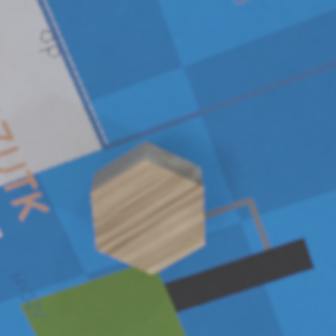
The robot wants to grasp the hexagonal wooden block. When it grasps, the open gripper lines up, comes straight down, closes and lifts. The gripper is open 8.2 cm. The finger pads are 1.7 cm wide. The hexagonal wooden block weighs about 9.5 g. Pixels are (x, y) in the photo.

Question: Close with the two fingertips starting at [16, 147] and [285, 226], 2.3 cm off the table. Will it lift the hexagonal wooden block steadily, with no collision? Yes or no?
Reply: No
